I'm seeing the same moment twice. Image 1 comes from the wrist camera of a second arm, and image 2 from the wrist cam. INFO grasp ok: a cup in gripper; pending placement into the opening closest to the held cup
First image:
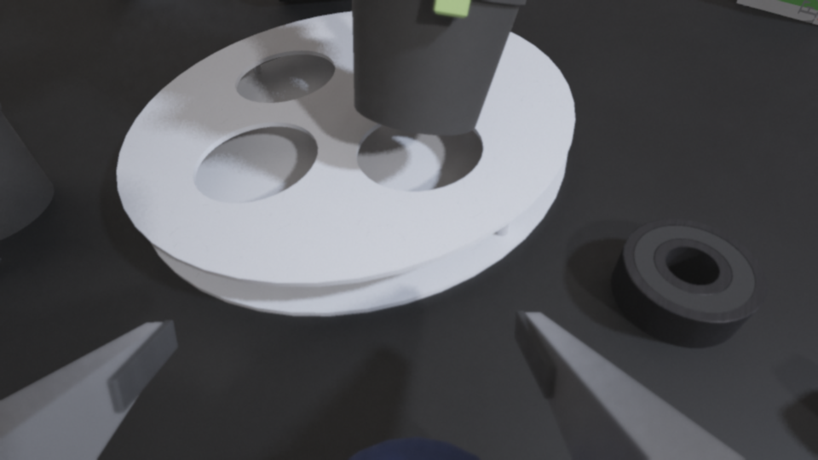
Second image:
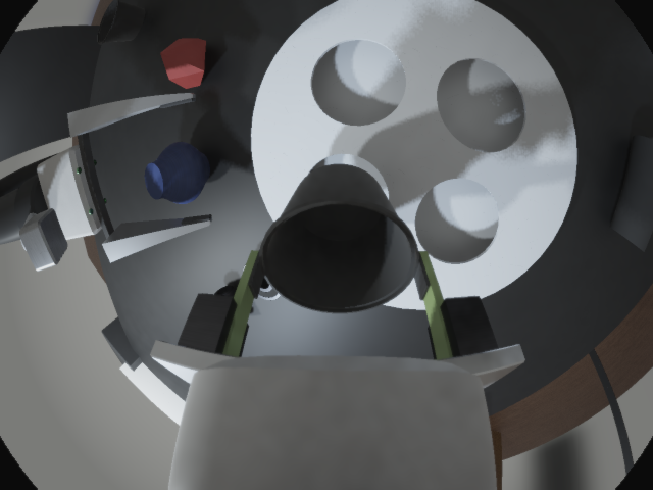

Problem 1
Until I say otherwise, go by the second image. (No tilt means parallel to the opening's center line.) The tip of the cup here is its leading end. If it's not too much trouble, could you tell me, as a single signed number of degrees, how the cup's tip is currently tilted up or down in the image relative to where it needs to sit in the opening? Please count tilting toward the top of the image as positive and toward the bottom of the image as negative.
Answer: +15°

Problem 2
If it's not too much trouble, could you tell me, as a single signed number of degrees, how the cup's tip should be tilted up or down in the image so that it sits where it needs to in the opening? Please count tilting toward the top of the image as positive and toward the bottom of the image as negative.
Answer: -15°

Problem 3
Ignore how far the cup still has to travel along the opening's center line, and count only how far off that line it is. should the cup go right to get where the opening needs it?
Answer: no

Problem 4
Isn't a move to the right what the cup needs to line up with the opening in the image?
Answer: No

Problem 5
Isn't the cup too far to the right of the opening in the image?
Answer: Yes

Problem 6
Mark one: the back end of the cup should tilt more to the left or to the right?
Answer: left

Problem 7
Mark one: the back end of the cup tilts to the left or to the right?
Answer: right
